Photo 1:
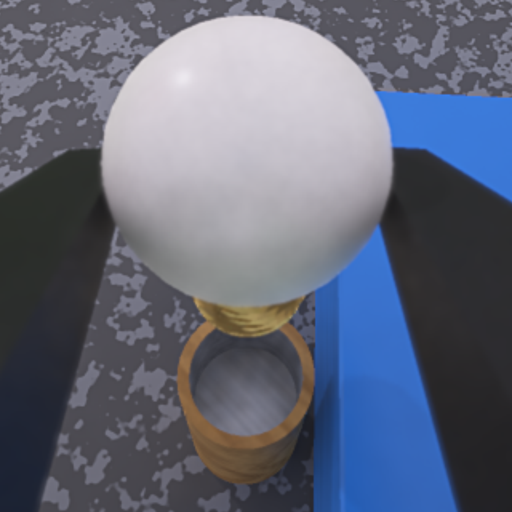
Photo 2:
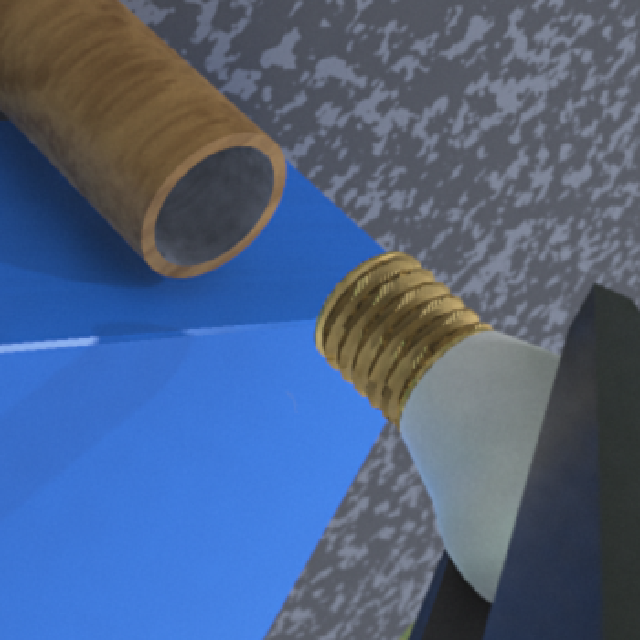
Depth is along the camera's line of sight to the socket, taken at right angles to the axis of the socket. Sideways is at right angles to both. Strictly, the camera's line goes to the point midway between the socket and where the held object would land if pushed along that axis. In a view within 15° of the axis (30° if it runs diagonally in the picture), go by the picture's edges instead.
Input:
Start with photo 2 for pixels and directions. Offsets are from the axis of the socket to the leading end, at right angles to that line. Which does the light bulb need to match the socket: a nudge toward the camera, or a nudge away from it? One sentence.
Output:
It needs a nudge toward the camera.
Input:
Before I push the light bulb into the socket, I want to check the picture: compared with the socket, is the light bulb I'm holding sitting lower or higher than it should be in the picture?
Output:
higher
